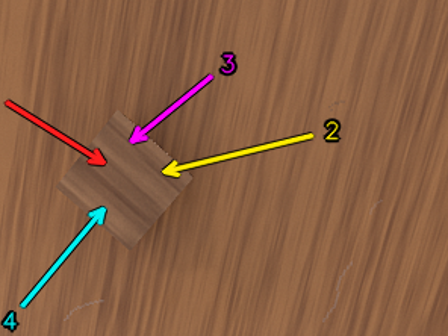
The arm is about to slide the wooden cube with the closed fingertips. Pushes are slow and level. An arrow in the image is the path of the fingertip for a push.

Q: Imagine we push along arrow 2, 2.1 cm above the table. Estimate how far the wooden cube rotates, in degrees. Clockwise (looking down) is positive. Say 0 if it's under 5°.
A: 12
